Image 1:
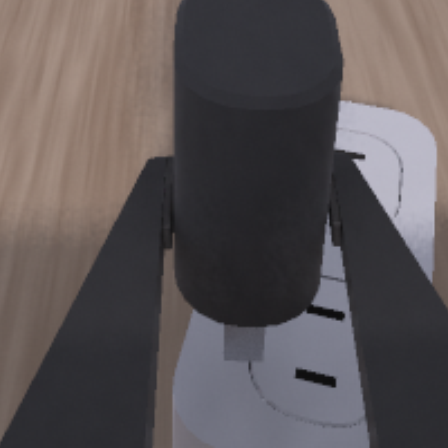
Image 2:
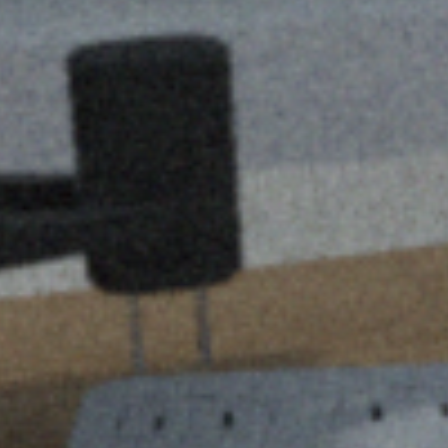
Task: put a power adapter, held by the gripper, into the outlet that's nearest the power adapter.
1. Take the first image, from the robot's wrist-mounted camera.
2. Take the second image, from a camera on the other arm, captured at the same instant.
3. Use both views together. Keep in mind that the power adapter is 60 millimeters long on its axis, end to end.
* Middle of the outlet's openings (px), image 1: (320, 343)
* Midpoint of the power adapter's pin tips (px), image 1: (242, 323)
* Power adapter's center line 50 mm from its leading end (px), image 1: (254, 90)
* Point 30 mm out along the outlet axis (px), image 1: (335, 219)
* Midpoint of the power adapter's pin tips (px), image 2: (172, 363)
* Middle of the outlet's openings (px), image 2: (193, 421)
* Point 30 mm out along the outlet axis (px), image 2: (182, 266)
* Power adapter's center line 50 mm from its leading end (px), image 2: (152, 105)
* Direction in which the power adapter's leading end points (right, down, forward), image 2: [0.04, 0.94, 0.35]
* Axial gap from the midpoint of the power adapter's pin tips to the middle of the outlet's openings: 6.3 mm
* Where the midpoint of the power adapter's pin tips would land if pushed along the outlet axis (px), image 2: (174, 394)
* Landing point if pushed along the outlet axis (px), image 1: (240, 347)

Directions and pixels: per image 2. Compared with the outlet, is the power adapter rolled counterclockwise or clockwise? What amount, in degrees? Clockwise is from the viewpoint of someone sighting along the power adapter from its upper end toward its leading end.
Counterclockwise, 13°

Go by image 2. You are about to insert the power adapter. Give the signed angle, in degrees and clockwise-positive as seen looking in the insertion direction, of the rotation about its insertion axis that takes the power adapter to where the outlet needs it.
+13°

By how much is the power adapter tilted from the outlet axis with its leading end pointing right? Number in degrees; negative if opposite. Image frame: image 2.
0

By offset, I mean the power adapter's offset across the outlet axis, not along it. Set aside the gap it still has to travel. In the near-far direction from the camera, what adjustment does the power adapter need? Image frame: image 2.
Move it nearer the camera.

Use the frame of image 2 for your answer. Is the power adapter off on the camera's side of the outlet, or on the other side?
the other side

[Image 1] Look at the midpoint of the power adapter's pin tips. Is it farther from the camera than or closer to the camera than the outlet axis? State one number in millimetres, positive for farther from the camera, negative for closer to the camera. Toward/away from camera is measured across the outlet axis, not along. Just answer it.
-3.1

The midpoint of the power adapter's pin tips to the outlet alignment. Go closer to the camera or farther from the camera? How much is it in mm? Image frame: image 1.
Farther, 3.1 mm
